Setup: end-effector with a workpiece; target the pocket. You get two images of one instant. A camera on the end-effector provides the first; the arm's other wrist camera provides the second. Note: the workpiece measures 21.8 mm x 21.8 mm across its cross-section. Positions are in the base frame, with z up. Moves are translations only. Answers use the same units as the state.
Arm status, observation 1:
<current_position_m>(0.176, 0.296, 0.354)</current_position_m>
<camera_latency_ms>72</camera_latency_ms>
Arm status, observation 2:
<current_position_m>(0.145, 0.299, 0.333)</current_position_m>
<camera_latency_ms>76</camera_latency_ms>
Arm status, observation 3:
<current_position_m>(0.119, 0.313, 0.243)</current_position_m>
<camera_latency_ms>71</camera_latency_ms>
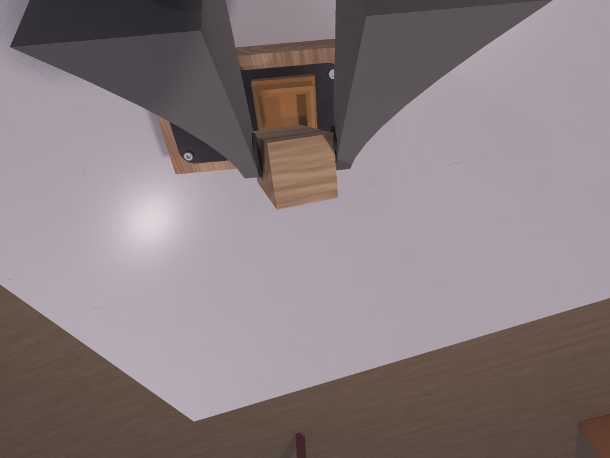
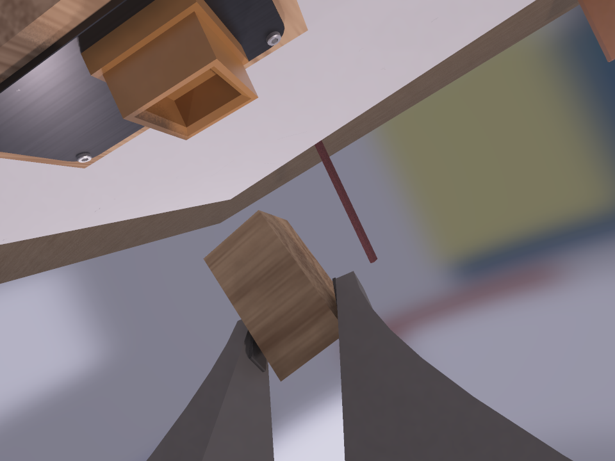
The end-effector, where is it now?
(0.119, 0.313, 0.243)
